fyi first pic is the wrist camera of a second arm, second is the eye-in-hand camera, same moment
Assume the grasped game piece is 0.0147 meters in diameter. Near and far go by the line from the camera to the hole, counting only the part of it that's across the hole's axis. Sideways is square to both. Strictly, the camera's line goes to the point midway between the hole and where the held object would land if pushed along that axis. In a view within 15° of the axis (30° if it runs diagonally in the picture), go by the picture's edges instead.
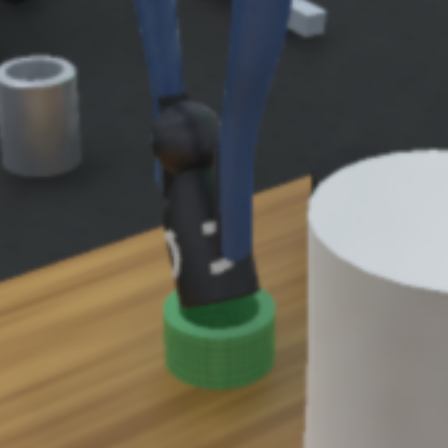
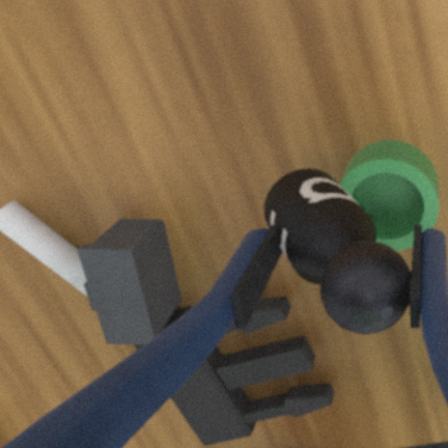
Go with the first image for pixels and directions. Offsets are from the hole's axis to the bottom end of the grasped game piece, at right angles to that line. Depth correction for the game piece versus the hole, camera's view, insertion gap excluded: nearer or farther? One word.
farther
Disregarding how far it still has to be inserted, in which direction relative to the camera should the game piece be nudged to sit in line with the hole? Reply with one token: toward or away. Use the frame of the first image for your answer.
away
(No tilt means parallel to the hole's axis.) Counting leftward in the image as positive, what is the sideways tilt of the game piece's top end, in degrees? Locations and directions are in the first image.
11°
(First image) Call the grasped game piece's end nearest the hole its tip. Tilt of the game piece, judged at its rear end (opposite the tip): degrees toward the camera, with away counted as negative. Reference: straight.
-28°
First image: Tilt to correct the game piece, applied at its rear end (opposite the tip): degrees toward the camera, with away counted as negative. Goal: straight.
28°
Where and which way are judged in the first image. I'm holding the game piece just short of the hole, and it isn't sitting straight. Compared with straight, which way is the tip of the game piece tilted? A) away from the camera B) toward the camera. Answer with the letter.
B
